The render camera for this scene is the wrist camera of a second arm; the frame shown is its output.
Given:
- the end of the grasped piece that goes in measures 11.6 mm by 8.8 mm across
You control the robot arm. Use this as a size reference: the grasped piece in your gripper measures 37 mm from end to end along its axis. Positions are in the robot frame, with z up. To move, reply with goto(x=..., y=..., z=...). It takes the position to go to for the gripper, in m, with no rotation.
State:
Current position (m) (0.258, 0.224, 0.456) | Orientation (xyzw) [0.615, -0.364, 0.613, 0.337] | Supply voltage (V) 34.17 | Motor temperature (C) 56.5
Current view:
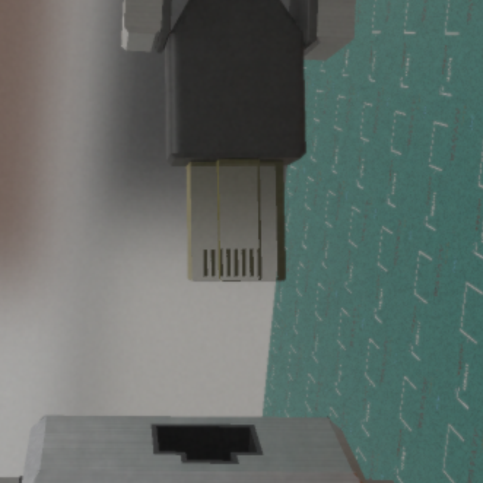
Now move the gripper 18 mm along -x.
goto(x=0.240, y=0.224, z=0.456)
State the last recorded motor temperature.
56.5 C
